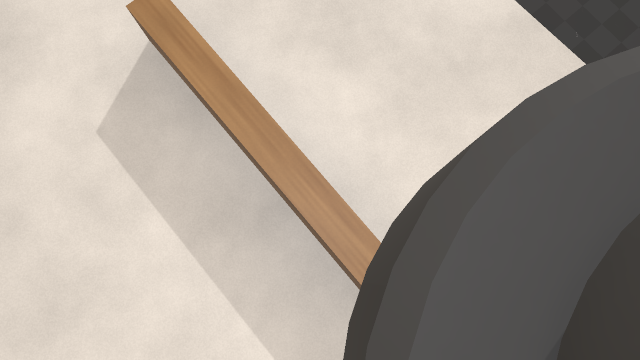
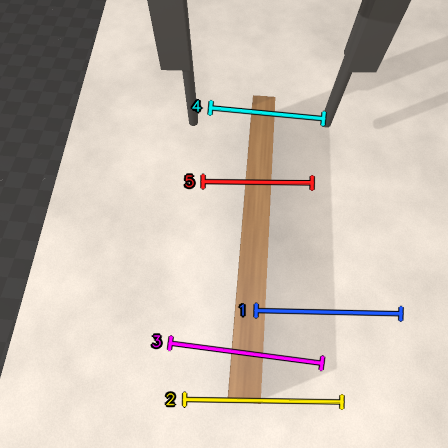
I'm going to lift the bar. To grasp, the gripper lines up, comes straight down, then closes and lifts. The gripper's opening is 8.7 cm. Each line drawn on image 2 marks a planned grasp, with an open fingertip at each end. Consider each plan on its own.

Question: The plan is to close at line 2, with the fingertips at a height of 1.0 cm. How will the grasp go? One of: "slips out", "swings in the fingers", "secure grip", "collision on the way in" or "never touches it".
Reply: secure grip

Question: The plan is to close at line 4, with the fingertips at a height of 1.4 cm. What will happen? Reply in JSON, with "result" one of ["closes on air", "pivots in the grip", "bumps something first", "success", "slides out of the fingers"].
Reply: {"result": "success"}

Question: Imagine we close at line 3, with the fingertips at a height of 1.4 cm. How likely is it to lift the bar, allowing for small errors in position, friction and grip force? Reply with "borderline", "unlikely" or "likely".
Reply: likely
